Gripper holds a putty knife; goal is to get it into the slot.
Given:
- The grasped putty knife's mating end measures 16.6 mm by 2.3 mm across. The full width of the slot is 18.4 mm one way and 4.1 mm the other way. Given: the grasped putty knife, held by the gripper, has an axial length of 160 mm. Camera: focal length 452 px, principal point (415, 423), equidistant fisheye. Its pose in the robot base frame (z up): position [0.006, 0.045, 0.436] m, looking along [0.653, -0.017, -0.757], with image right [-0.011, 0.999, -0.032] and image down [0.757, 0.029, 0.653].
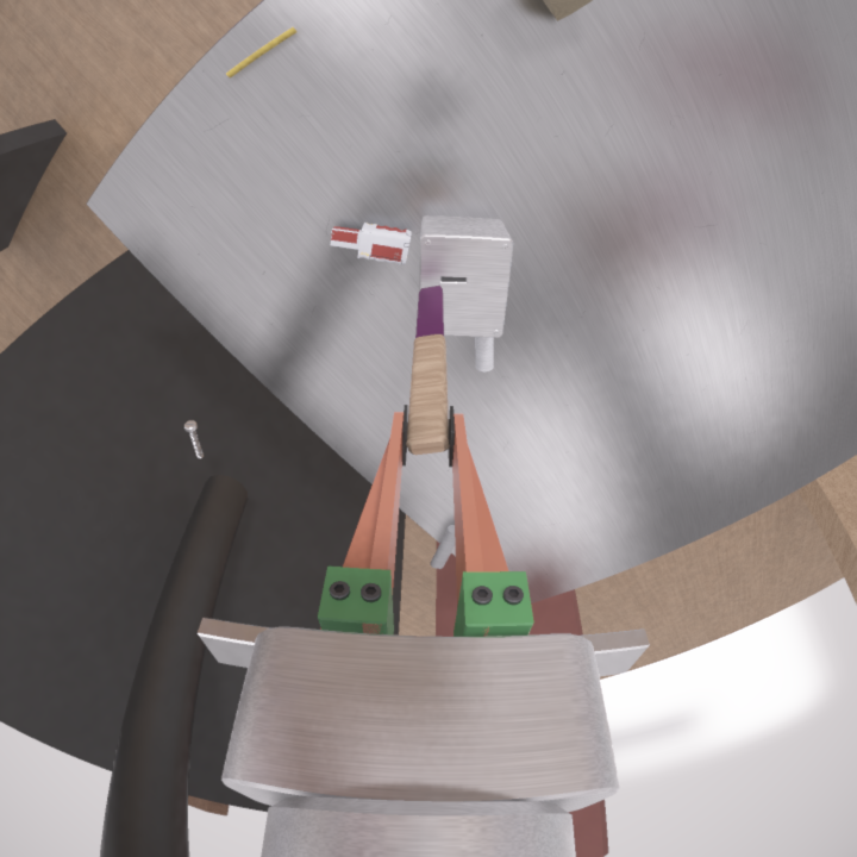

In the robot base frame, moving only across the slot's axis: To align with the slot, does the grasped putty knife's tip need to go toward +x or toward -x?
-x
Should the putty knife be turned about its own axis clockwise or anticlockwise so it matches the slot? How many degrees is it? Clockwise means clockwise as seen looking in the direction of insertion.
12° clockwise
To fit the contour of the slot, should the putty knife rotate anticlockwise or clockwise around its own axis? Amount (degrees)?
12° clockwise
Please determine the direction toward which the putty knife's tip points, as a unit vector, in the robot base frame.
[-0.02, 0.00, -1.00]
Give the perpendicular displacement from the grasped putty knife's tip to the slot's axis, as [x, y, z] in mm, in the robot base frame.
[-2.9, 16.4, 0.0]
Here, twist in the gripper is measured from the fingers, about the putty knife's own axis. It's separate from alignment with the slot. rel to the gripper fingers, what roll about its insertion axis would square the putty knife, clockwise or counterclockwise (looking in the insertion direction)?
clockwise
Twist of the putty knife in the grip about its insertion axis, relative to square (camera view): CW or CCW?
CCW
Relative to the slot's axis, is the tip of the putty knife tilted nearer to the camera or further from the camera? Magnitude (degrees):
1° nearer
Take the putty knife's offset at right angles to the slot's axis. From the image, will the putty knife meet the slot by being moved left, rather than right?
No
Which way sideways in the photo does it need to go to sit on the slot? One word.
right
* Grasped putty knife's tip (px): (430, 287)
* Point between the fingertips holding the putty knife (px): (428, 422)
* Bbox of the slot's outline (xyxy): [440, 276, 466, 282]
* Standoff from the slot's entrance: 8.5 mm
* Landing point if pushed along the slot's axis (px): (430, 282)
